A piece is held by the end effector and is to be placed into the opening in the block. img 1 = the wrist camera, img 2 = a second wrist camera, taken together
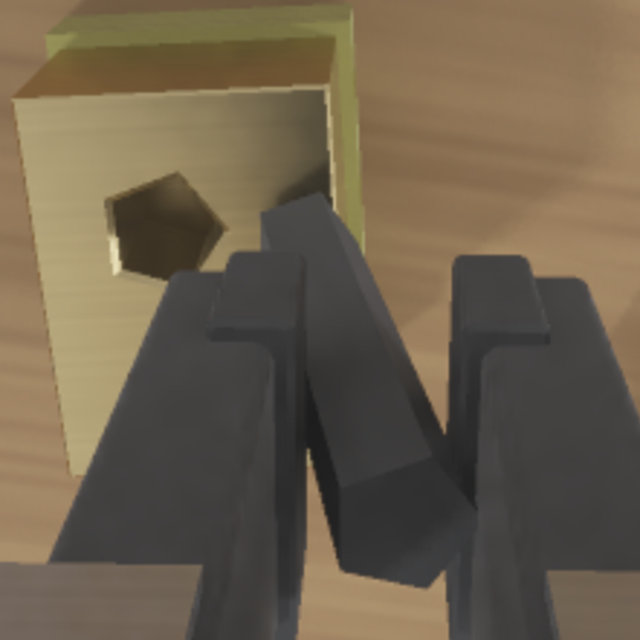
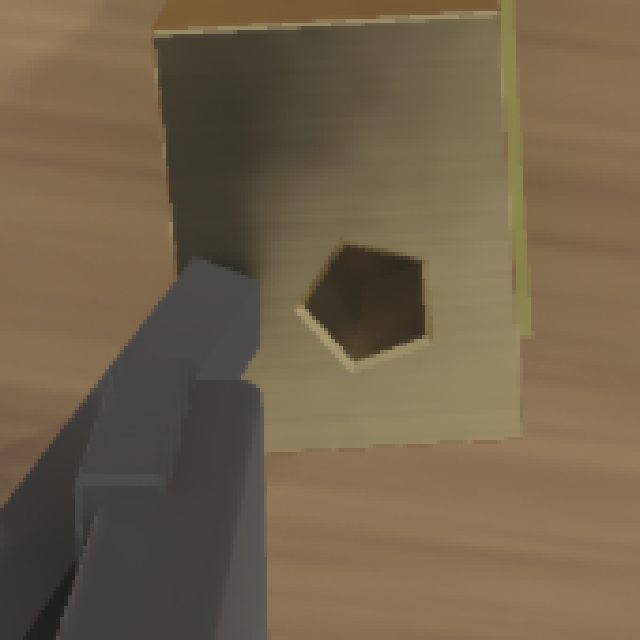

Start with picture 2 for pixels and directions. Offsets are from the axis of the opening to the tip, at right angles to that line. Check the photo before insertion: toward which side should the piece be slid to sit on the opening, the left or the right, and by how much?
The right, 14.5 mm
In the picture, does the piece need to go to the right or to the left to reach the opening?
It needs to go to the right.
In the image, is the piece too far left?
Yes
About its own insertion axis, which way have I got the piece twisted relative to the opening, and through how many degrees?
Clockwise, through 4 degrees.
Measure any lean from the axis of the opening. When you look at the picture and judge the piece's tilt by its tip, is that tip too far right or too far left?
The tip is too far right.
